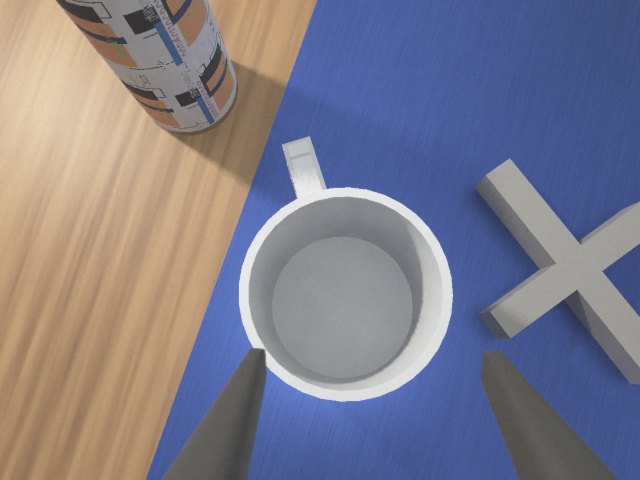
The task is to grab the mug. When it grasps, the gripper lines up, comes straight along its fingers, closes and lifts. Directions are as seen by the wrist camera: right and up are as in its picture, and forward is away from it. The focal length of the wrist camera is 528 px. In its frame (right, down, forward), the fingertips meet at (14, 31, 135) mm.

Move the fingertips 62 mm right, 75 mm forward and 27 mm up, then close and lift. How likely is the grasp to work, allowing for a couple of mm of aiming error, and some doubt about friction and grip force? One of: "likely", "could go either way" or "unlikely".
unlikely

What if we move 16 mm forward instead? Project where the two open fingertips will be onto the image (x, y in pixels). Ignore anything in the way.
(271, 349) and (465, 351)

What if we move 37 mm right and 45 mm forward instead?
(387, 331) and (550, 333)

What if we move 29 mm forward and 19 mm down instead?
(275, 401) and (453, 403)

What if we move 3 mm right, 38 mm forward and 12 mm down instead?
(287, 372) and (455, 374)

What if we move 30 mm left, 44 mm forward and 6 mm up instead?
(191, 315) and (354, 316)

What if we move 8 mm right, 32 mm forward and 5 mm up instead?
(301, 324) and (475, 325)

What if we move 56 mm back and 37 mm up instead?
(228, 203) and (599, 204)
